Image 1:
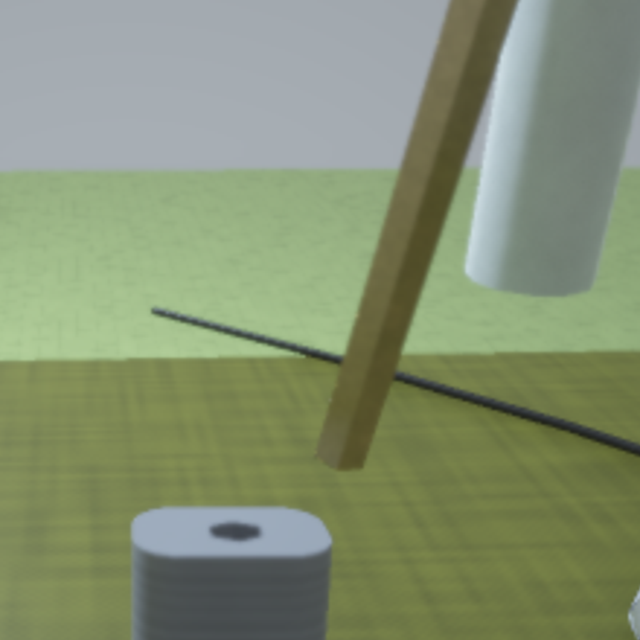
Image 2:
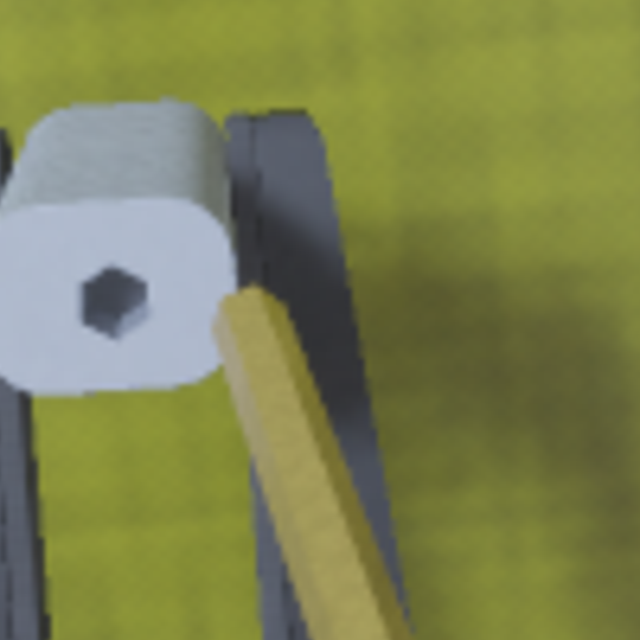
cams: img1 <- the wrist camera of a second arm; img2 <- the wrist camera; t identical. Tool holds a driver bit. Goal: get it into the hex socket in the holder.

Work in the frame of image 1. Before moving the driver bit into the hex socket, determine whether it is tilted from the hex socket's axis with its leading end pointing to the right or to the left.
Left

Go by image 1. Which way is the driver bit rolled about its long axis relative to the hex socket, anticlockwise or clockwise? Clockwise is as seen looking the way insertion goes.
Clockwise

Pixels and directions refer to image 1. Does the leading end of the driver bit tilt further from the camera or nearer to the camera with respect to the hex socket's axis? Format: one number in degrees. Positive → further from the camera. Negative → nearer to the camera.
+15

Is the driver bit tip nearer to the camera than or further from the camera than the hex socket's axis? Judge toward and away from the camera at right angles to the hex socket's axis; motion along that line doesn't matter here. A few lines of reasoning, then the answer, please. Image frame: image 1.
Image 1: leading end at (339, 458), hex socket at (235, 531)
Image 2: leading end at (246, 315), hex socket at (114, 302)
Let g be the gap along the axis, d the offset away from image 1's camera, and s the offset to the right in image 1
s ≈ 8.7 mm
In image 1 it looks 6.8 mm out along the axis: 0.94 g + 0.34 d - 0.02 s = 6.8
In image 2 it looks -0.5 mm out along the axis: 0.26 g - 0.96 d - 0.06 s = -0.5
Solving: g = 6.8 mm, d = 1.8 mm
So: Further

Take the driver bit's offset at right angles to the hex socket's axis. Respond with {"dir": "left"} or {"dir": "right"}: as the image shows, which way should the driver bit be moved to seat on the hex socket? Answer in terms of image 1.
{"dir": "left"}
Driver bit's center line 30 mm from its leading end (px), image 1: (449, 107)
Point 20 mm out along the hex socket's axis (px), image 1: (243, 307)
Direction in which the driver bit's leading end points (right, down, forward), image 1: [-0.14, 0.82, 0.56]
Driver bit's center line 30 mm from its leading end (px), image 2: (350, 605)
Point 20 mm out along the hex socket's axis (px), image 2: (100, 388)
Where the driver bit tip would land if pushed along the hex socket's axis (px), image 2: (244, 290)
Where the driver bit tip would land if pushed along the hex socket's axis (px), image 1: (334, 530)

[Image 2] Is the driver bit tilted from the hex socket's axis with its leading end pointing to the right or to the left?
Left

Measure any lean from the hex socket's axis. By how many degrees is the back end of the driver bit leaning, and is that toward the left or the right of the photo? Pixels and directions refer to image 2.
9°, toward the right.
